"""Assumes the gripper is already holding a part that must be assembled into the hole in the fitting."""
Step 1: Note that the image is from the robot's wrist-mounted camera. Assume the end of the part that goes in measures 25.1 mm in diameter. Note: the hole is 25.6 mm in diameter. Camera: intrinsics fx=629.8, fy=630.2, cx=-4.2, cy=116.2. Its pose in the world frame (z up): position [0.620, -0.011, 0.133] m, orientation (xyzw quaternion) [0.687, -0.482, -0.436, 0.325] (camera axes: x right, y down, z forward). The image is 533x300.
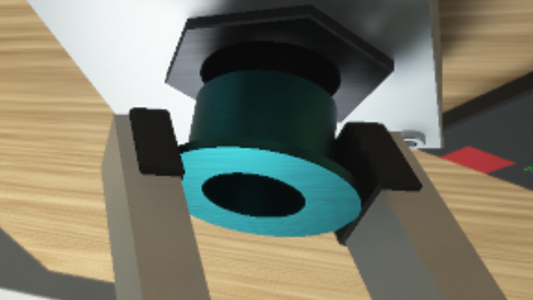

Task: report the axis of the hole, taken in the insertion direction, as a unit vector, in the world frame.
[0.00, 0.00, -1.00]
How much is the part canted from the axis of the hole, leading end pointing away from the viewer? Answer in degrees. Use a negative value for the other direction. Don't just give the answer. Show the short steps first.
If it were straight, the part would be seen about 60° from end-on
It's seen about 57° from end-on
Its back end leans 60 - 57 = 3° toward the viewer, so its leading end points away from the viewer
Final answer: 3
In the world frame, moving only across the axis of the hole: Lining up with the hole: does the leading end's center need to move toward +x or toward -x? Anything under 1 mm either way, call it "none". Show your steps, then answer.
Move to the right ≈ 0.0 mm, along [0.45, -0.89, 0.00]
Move away from the viewer ≈ 0.0 mm, along [-0.89, -0.45, 0.00]
x: 0.0 × 0.45 + 0.0 × -0.89 = 0.0 mm
Final answer: none
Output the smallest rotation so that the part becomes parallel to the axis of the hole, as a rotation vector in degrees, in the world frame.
[2, -3, 0]
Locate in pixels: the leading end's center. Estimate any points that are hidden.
(263, 109)
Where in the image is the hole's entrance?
(267, 78)
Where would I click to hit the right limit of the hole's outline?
(340, 85)
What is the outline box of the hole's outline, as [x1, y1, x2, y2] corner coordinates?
[200, 40, 341, 111]
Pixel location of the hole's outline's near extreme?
(272, 41)
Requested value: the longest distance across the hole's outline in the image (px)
141 px
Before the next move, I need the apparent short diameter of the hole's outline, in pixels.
70 px
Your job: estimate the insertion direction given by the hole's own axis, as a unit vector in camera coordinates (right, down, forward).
[0.29, -0.87, 0.41]
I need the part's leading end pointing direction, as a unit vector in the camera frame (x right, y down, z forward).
[0.30, -0.83, 0.46]
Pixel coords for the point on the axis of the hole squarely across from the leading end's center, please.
(263, 109)
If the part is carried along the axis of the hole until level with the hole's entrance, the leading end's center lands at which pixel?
(267, 78)
